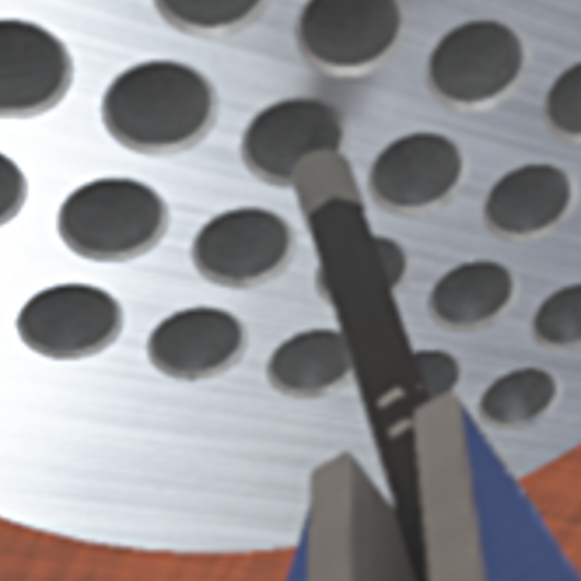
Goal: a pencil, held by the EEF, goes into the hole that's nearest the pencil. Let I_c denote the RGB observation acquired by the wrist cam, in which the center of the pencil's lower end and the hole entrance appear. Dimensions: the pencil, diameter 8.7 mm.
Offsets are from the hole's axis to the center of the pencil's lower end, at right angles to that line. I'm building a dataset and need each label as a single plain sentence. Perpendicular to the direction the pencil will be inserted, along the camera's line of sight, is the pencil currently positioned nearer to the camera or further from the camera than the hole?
It is positioned further from the camera.

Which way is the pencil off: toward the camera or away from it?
Away from the camera, 1 mm.

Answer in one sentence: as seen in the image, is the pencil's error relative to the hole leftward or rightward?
Its error is rightward.

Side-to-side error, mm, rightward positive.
2 mm
